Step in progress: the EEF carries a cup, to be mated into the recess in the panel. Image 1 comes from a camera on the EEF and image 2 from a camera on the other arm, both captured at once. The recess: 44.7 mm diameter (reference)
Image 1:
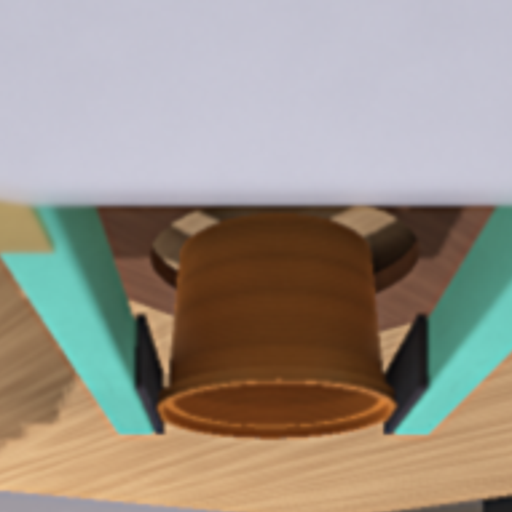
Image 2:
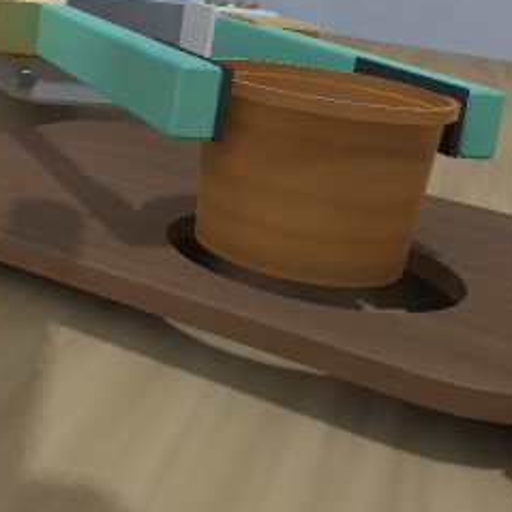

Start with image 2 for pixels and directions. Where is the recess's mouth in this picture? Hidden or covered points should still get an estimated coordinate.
(311, 255)

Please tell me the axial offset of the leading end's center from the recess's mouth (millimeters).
0.2 mm

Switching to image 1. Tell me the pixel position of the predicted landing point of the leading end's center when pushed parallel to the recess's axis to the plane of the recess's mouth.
(274, 257)

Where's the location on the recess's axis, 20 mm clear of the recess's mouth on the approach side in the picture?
(284, 378)

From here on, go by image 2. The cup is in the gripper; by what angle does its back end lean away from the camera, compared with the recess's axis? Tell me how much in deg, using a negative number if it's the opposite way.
0

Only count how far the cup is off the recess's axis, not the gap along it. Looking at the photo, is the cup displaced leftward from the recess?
Yes

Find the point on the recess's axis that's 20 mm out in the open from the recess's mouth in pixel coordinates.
(333, 128)

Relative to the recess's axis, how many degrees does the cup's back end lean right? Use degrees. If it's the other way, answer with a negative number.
0

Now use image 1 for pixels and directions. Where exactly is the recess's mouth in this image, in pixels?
(283, 262)

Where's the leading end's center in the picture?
(274, 258)

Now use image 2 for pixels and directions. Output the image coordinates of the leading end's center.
(296, 249)

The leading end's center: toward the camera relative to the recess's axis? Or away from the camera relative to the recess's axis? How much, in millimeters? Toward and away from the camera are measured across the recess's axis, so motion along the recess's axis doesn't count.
Away, 0.8 mm

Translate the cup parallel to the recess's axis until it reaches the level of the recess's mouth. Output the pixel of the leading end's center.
(296, 251)

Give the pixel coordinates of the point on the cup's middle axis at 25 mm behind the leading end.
(322, 90)

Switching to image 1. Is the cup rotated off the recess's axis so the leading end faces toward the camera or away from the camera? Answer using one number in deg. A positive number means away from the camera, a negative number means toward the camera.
0
